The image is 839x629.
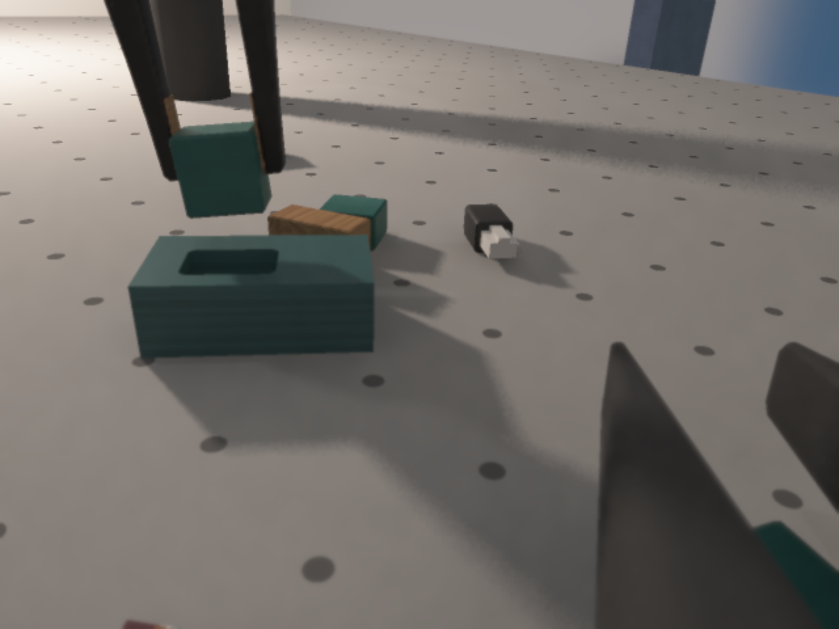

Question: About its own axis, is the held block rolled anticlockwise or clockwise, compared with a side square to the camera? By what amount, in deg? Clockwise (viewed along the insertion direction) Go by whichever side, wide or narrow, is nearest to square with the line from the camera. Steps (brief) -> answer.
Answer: Across its leading end, its midline runs from [196, 211] to [266, 206]
Square to the camera, that would run from [195, 214] to [266, 203]
So it's rolled about 15° clockwise
Final answer: Clockwise, 15°
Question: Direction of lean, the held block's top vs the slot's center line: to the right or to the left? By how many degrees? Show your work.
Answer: Leading end at [231, 208]
20 mm back along its center line: [218, 146]
If it were straight, that would be at [225, 146]
The difference has a component of 6.8 px to the left
At about 3.38 px/mm, that's 6.8 / 3.38 = 2.0 mm
Its top leans asin(2.0 / 20) = 6° that way, so its leading end points to the right
Final answer: Left, 6°
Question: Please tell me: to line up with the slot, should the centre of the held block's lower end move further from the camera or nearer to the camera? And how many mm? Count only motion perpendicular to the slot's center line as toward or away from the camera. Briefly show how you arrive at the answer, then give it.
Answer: Leading end at [231, 208], slot at [230, 261]
Gap along the axis ≈ 12.0 mm
Pushed straight in, it lands at [234, 243]
Its miss has a component of 17.3 px further from the camera
Scale that way ≈ 1.17 px/mm
Offset = 17.3 / 1.17 = 14.8 mm
Final answer: Nearer, 14.8 mm
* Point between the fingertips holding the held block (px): [226, 174]
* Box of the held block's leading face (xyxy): [190, 199, 269, 218]
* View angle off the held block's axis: 73°
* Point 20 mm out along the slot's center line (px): [224, 199]
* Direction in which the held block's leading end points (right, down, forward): [0.06, 0.88, 0.47]
